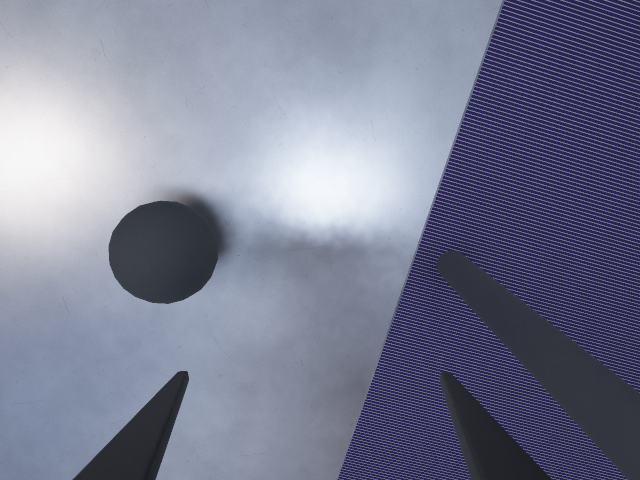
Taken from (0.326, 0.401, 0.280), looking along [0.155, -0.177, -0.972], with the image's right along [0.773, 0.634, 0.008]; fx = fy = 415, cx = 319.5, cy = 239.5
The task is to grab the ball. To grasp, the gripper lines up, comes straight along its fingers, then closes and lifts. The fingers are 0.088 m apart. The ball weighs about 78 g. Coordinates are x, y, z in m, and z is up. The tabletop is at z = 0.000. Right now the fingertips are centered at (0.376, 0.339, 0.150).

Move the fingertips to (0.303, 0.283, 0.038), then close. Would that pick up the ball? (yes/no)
yes

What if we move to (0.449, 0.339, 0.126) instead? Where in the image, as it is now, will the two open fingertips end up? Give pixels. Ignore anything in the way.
(343, 439) and (546, 440)

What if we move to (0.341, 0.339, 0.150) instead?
(100, 314) and (362, 316)

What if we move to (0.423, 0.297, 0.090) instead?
(249, 418) and (416, 419)

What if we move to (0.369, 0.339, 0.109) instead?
(202, 315) and (401, 316)
